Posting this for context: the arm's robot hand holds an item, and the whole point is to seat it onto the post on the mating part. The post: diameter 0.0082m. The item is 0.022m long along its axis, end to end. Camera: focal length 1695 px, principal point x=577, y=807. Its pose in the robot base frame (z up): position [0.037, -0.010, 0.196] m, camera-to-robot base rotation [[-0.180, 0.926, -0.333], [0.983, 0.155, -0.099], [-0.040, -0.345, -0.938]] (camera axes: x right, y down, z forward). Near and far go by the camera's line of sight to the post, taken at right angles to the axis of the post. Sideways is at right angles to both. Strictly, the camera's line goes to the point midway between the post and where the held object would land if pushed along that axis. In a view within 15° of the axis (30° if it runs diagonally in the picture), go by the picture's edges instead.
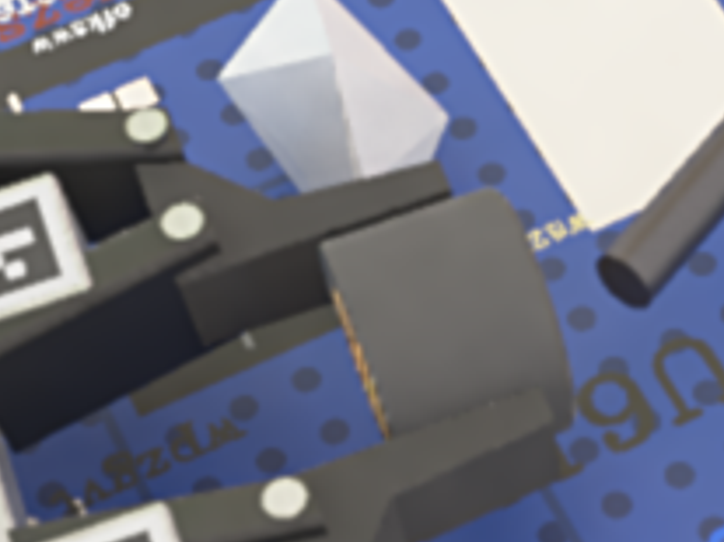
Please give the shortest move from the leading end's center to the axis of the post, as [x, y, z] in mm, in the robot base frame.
[2.7, 5.3, -0.8]
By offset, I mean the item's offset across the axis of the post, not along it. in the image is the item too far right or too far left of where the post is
too far left
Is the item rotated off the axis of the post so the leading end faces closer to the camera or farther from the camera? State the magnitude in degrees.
closer, 16 degrees
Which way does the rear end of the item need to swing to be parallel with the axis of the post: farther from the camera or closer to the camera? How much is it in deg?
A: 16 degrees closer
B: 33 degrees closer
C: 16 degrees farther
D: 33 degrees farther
A
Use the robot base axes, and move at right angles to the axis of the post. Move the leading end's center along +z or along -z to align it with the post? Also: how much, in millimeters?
-z, 1 mm
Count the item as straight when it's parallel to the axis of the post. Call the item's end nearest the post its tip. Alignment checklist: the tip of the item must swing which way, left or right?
left
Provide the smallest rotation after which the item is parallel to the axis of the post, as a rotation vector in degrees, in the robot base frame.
[0, 0, 32]
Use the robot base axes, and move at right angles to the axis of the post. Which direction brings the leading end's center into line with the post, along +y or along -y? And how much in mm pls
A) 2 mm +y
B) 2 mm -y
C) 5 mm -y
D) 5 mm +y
D
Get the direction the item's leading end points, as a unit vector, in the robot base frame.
[-0.52, 0.85, 0.01]
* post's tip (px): x=623, y=282
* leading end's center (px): x=535, y=309
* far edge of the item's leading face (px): x=527, y=340
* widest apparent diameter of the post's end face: 70 px
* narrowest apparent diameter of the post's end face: 34 px
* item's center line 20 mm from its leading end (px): x=375, y=365
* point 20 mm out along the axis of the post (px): x=520, y=400
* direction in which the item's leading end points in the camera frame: [0.93, -0.35, 0.08]
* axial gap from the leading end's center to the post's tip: 9 mm
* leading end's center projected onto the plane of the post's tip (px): x=582, y=255
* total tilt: 32 degrees
